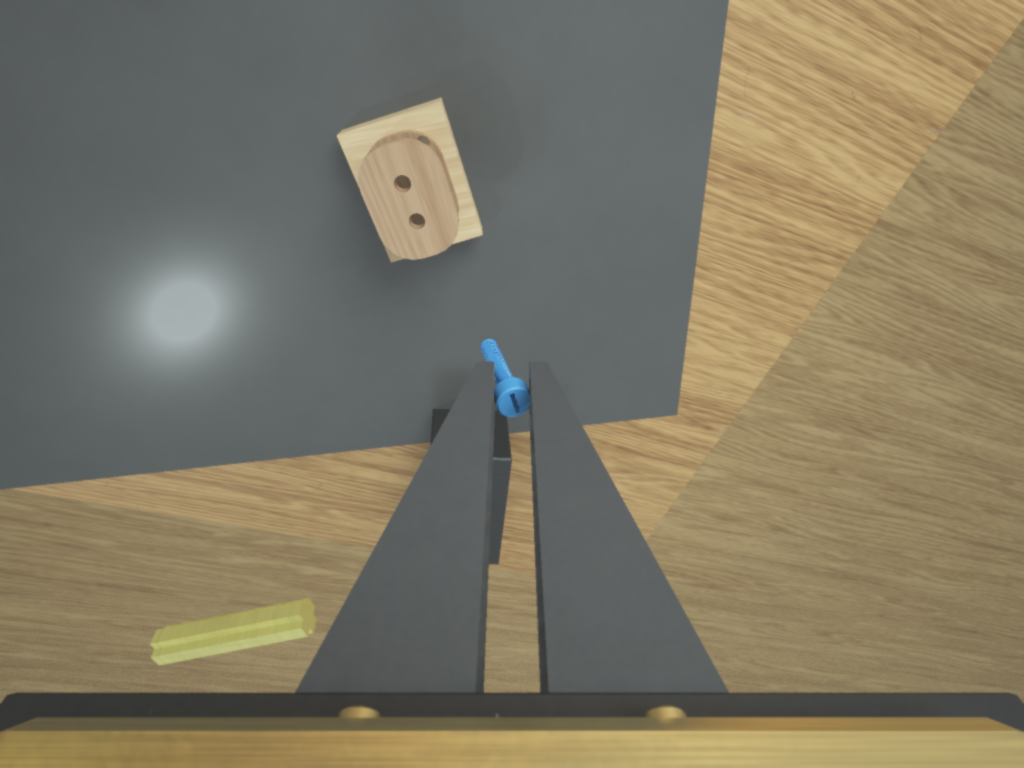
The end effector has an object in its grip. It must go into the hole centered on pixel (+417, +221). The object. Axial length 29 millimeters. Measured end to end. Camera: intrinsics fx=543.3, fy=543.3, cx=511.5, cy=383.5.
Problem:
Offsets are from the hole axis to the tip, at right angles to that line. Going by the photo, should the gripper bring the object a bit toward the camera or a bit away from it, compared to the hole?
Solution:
A bit toward the camera, 12 mm.

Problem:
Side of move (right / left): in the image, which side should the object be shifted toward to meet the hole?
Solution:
Left

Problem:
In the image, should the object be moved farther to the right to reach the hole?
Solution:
No

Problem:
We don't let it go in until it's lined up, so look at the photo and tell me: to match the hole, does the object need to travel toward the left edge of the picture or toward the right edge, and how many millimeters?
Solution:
Toward the left edge, 26 mm

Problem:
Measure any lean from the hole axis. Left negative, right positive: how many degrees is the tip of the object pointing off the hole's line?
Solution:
-10.8°
